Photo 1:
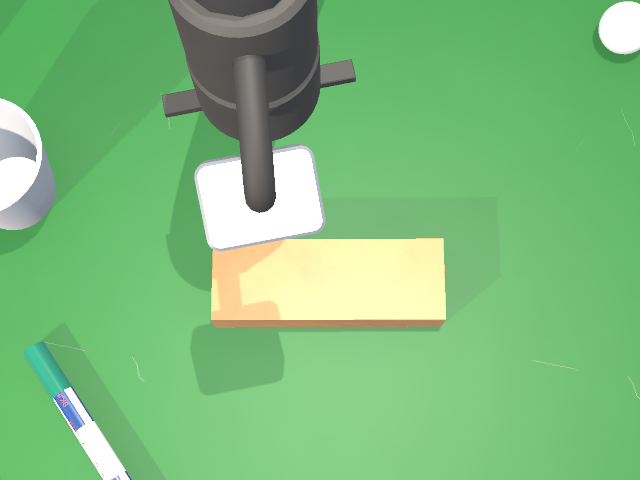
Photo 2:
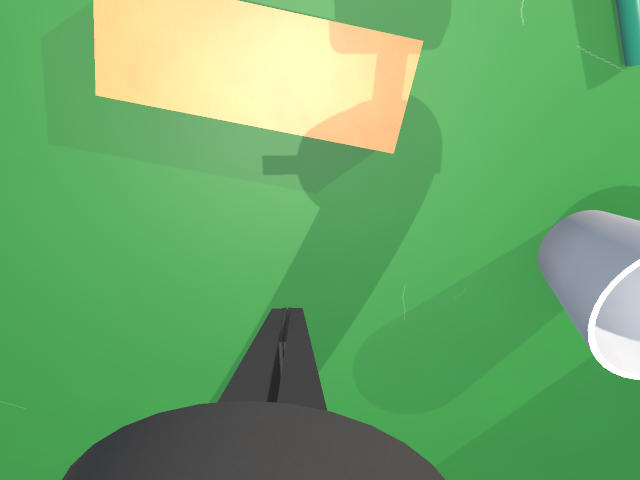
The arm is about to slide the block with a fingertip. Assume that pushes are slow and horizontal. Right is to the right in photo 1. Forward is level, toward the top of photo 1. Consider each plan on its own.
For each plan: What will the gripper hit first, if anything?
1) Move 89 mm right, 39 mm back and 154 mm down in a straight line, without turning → The block
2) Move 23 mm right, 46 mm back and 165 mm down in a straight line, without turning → The block
